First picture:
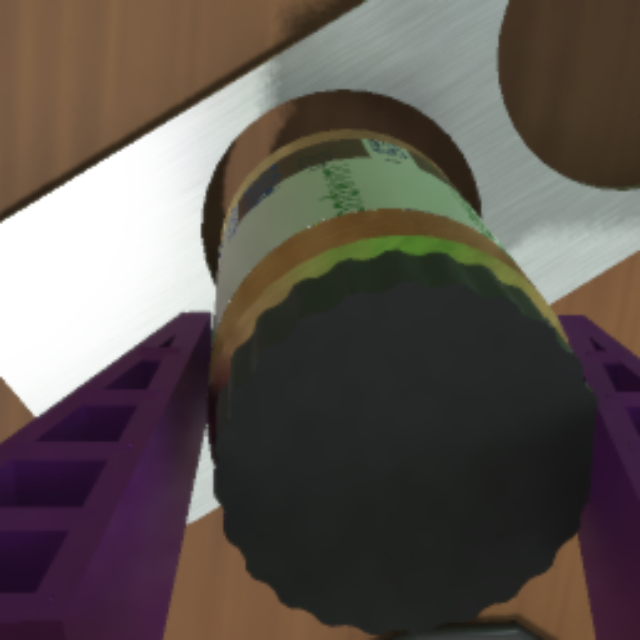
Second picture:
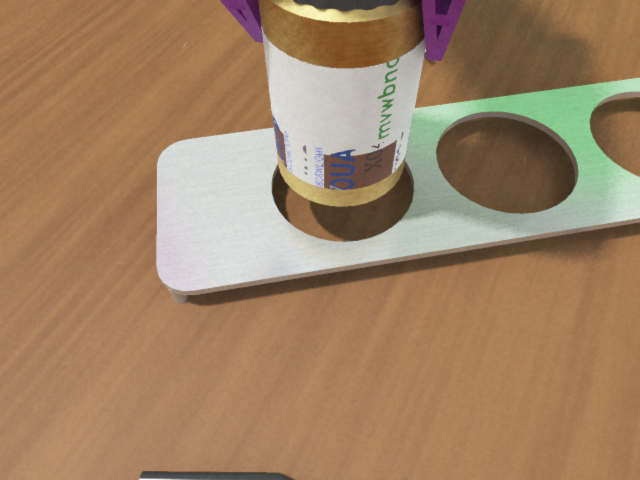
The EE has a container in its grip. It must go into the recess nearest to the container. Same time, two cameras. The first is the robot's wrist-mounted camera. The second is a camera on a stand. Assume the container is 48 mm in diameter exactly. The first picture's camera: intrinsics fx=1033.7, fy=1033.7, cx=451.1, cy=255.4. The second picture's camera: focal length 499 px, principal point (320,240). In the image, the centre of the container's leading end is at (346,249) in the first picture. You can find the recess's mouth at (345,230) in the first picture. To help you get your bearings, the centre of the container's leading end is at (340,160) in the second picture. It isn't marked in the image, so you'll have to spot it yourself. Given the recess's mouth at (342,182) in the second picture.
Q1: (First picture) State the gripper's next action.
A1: It's lined up and straight, so slide it straight in.
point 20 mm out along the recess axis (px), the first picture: (354,259)
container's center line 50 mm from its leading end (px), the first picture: (377,347)
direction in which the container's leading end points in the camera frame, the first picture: [-0.19, -0.30, 0.94]
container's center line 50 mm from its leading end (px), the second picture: (344,45)
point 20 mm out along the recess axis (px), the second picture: (343,147)
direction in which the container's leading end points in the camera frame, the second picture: [0.01, 0.56, 0.83]
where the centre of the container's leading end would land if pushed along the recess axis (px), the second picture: (340,182)
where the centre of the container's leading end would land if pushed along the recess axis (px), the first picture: (341,231)
